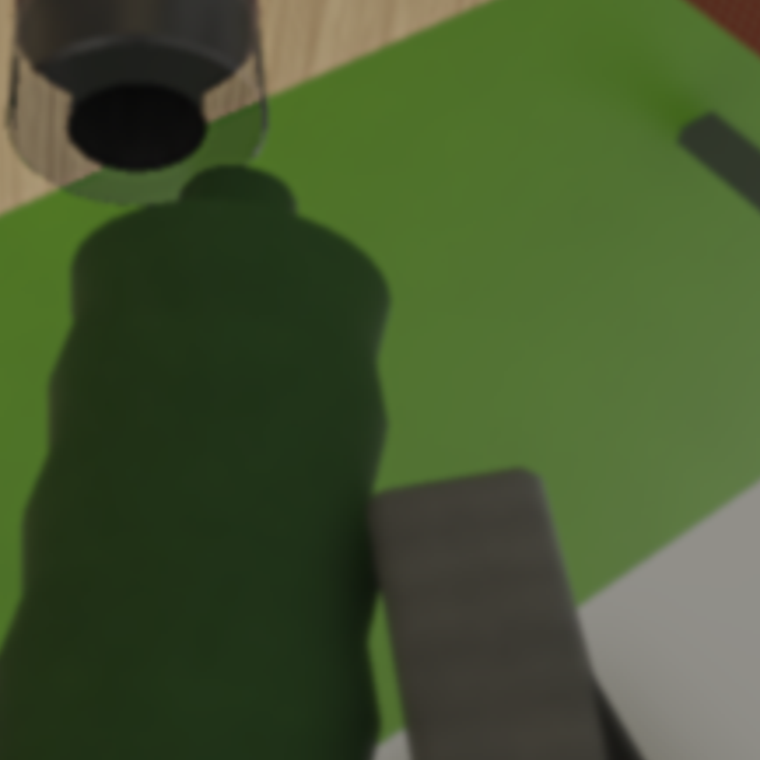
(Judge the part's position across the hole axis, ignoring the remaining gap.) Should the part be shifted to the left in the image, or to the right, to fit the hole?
It should be shifted to the left.
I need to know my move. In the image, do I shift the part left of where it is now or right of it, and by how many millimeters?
Left of it, 6.7 mm
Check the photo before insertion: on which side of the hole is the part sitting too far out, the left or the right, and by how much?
The right, 6.7 mm
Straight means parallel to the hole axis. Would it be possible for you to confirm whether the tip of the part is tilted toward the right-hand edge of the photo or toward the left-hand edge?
It is tilted toward the right-hand edge.
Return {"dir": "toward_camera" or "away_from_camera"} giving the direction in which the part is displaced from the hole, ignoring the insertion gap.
{"dir": "away_from_camera"}
